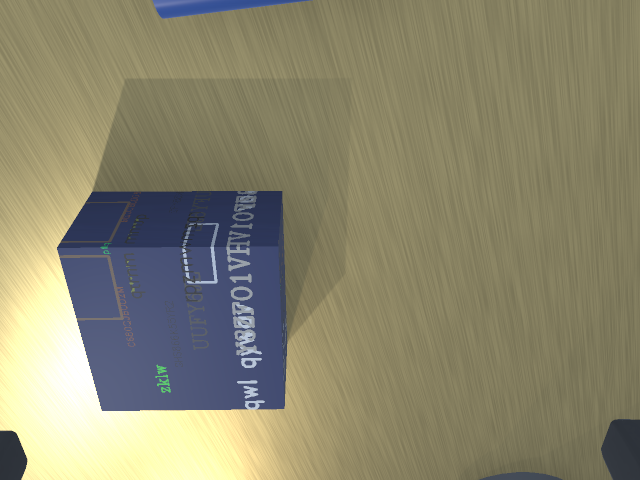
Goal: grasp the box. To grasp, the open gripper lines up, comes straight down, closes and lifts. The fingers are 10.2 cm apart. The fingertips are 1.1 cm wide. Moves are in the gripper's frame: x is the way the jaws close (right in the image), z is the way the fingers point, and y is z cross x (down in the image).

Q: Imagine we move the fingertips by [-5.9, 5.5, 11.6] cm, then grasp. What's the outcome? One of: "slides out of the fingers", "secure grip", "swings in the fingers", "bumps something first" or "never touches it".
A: secure grip
